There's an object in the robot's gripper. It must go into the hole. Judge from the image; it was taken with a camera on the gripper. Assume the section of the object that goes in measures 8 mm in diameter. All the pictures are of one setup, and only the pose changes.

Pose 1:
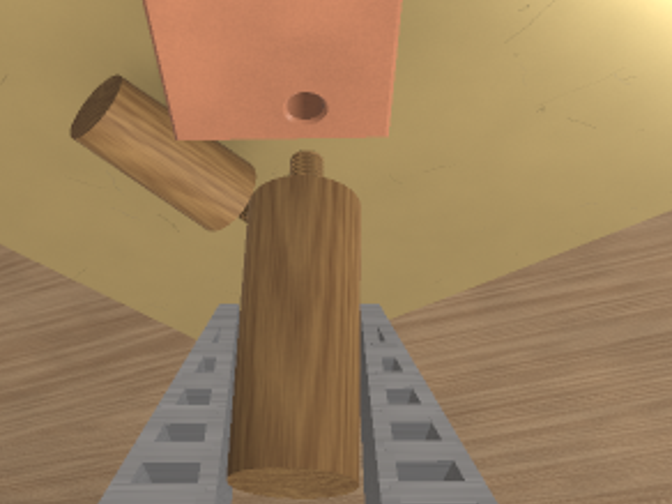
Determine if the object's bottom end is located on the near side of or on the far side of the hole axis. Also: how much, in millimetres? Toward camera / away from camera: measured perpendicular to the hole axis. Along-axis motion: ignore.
6.0 mm to the far side
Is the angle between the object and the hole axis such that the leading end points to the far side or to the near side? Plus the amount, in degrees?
4° to the near side
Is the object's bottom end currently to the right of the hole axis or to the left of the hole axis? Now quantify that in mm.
0.4 mm right
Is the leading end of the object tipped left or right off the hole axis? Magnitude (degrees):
2° right

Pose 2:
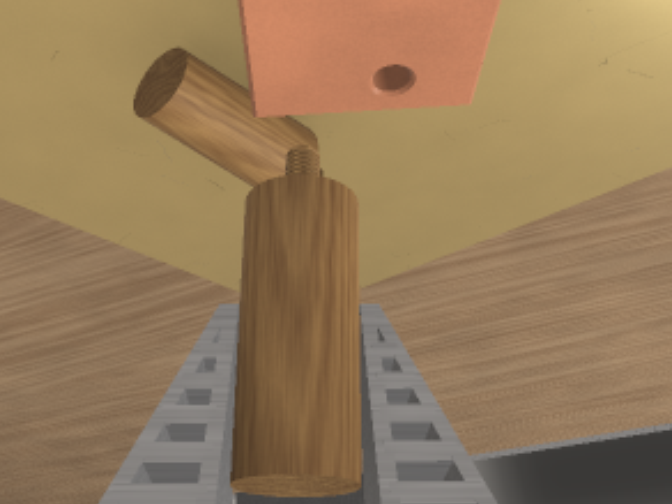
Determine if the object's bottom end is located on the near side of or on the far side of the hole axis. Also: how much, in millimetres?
8.2 mm to the far side
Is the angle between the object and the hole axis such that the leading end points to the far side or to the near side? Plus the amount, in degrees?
1° to the far side
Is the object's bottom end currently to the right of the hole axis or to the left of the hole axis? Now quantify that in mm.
22.8 mm left
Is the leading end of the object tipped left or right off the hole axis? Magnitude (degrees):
4° right

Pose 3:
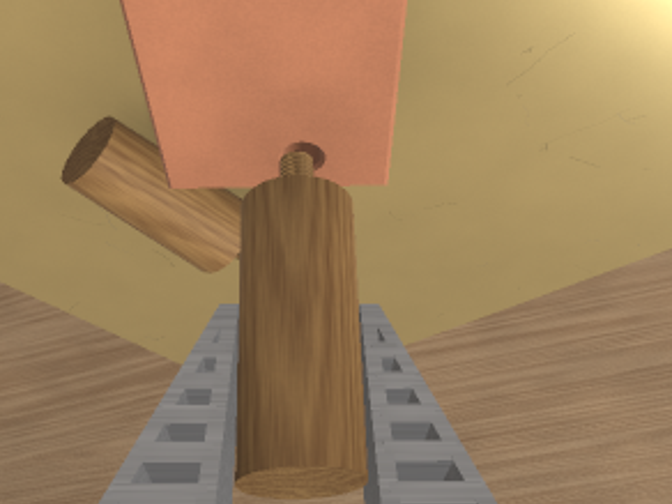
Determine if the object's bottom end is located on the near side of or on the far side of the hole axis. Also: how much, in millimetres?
0.6 mm to the far side
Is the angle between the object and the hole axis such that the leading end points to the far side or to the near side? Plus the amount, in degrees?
3° to the near side
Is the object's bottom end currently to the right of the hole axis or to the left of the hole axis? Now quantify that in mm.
1.3 mm left
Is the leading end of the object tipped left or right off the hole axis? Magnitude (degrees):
1° left

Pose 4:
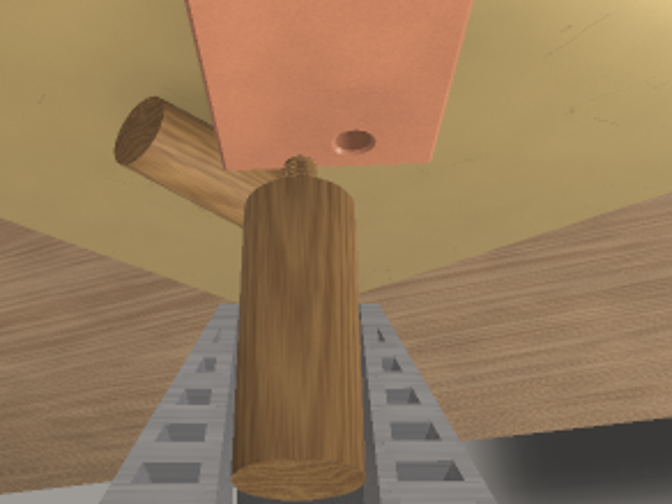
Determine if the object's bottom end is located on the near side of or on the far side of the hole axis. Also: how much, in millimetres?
1.8 mm to the near side
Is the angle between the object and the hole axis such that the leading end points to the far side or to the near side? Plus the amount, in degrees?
9° to the far side
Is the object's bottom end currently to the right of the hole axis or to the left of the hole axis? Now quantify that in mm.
13.1 mm left
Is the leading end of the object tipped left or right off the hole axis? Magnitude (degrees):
1° right

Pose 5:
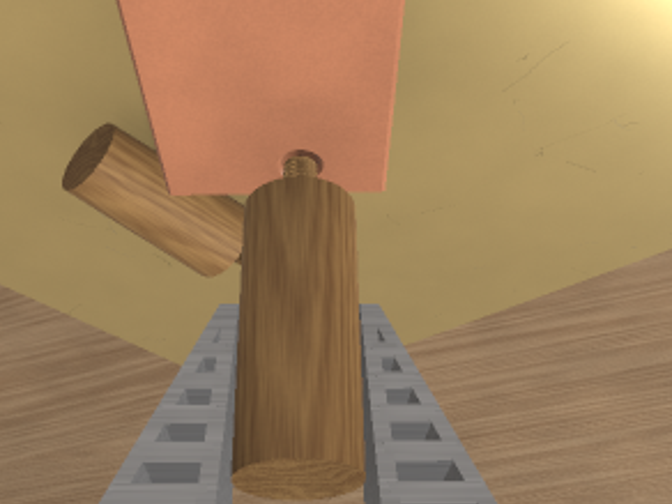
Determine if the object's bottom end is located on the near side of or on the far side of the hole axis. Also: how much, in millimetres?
0.0 mm
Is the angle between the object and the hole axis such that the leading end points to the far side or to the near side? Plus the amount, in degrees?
0°
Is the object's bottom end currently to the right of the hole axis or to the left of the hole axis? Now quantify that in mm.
0.0 mm
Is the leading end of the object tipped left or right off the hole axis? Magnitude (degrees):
0°

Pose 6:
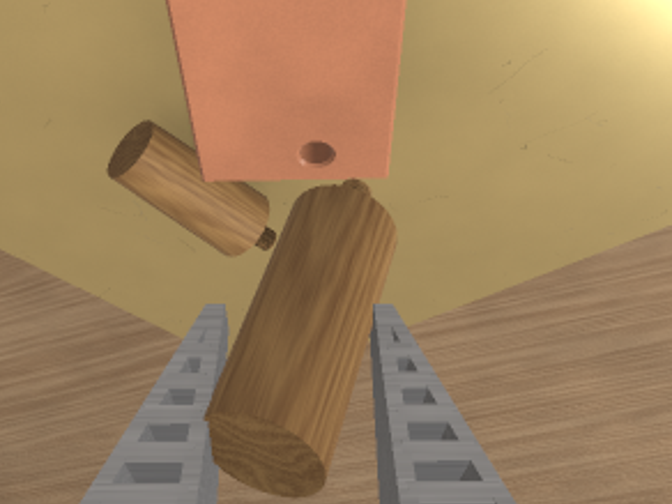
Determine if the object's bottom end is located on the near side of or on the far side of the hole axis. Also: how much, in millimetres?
9.3 mm to the near side
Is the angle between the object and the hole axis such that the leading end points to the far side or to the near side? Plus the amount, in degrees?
12° to the far side
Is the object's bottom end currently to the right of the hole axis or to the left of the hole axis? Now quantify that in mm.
9.9 mm right
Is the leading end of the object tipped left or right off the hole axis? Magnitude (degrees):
17° right

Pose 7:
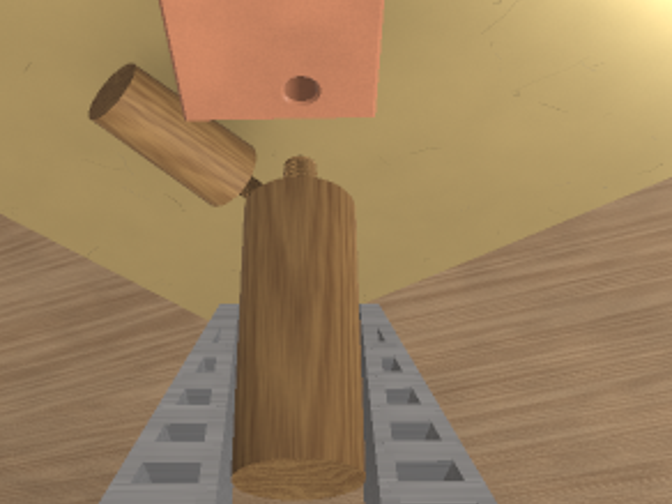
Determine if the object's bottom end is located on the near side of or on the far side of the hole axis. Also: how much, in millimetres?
0.4 mm to the near side
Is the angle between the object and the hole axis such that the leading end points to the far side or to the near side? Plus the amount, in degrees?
0°
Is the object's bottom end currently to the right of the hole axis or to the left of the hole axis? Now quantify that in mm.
0.0 mm
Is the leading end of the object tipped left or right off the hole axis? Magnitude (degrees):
0°

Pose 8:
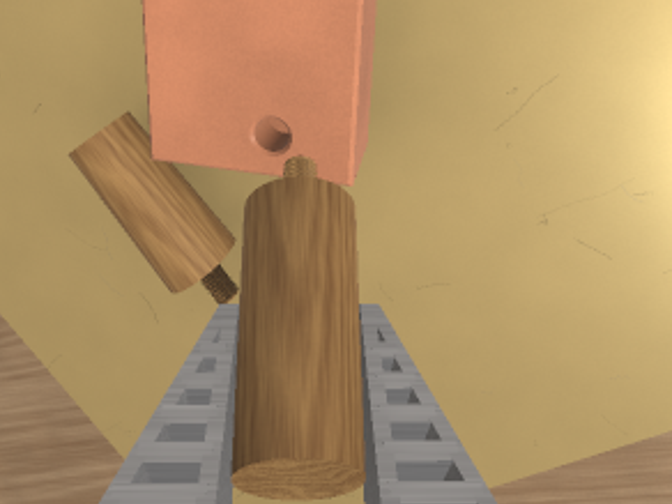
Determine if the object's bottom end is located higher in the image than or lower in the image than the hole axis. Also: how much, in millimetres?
4.2 mm lower
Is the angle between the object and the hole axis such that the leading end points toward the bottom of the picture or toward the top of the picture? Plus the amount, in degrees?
23° up
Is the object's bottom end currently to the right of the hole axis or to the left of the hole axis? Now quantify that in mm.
9.1 mm right
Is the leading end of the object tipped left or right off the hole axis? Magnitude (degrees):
12° left
